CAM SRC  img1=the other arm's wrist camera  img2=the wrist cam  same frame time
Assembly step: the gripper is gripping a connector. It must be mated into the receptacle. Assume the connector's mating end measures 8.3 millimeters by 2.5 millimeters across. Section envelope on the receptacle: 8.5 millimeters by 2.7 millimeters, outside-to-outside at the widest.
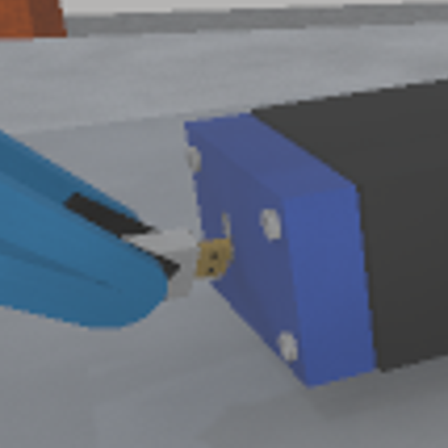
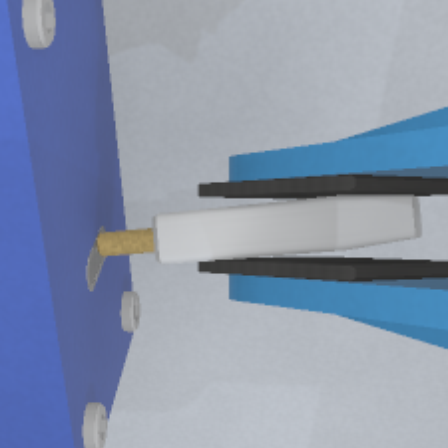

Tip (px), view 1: (226, 255)
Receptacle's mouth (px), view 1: (228, 238)
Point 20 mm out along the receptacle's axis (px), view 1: (114, 261)
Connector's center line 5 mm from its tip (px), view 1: (200, 260)
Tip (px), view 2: (110, 244)
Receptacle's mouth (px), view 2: (96, 257)
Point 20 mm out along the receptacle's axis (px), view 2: (293, 259)
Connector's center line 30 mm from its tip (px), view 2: (405, 217)
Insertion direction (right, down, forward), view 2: [-0.96, 0.00, 0.27]
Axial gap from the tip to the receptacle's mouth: 0.8 mm
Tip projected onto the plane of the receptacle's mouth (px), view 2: (102, 244)
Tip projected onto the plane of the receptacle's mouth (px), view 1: (231, 254)
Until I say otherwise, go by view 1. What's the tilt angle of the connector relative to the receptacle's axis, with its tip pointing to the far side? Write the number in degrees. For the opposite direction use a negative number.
+10
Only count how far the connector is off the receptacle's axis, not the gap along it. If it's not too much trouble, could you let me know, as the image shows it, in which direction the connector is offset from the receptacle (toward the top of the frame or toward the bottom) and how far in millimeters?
Toward the bottom of the frame, 3.0 mm
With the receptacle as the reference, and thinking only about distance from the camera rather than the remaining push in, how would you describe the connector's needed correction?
Closer to the camera
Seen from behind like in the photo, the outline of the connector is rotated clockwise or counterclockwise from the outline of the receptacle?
clockwise
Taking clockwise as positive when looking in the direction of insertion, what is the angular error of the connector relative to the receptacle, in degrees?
28°
